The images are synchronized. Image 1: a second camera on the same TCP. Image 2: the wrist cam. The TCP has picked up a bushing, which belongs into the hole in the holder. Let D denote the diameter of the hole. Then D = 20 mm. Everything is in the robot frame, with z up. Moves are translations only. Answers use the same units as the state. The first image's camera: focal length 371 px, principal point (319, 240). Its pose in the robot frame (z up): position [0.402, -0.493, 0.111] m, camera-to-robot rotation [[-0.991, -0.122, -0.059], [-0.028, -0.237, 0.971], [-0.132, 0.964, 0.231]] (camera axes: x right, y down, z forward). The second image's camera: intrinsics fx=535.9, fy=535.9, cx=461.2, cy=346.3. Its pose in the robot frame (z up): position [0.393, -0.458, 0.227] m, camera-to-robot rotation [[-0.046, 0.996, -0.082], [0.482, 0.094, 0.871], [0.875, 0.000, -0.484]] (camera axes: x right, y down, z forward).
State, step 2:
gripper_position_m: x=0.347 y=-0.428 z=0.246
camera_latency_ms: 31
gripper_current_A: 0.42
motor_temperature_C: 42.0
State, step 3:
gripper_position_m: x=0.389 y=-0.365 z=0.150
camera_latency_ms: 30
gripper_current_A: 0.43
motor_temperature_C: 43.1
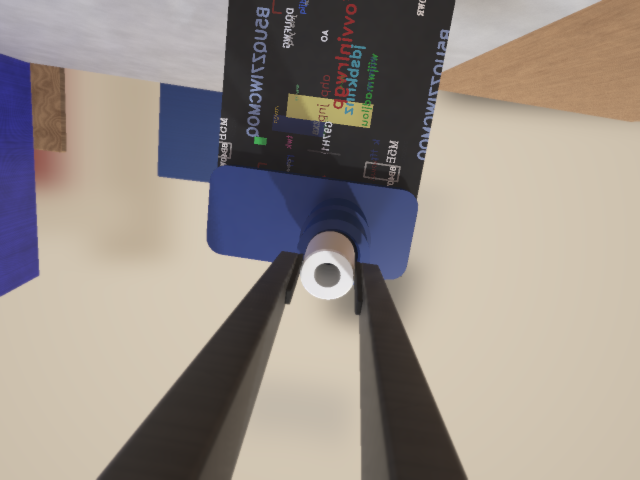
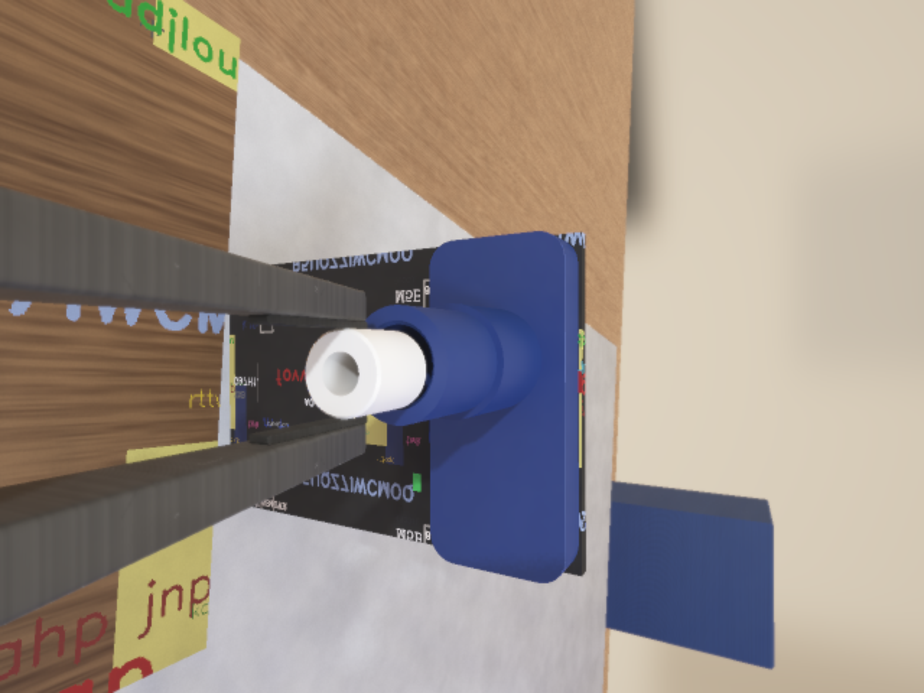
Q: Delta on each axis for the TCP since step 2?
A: x=0.042 y=0.063 z=-0.096
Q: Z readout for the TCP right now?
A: 0.150 m
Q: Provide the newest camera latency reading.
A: 30 ms
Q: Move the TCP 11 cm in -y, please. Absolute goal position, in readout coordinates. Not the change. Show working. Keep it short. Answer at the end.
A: Now at x=0.389 y=-0.365 z=0.150
Move by x=0.000 y=-0.110 z=0.000
x: 0.389 + 0.000 = 0.389
y: -0.365 - 0.110 = -0.475
z: 0.150 + 0.000 = 0.150
Answer: x=0.389 y=-0.475 z=0.150
